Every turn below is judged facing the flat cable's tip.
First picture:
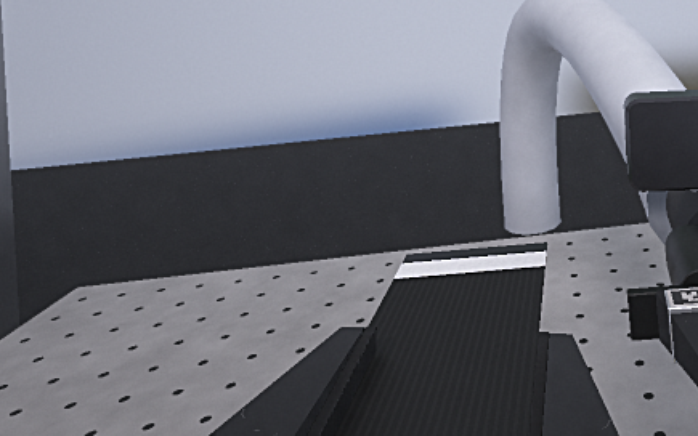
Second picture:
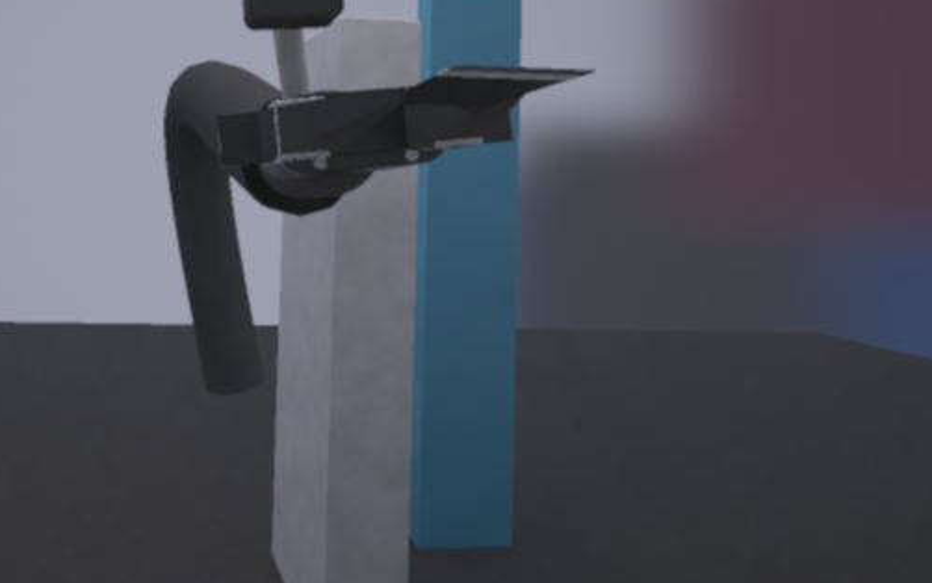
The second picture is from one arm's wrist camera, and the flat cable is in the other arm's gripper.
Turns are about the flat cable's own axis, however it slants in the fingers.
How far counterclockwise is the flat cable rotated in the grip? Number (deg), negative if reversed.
-7
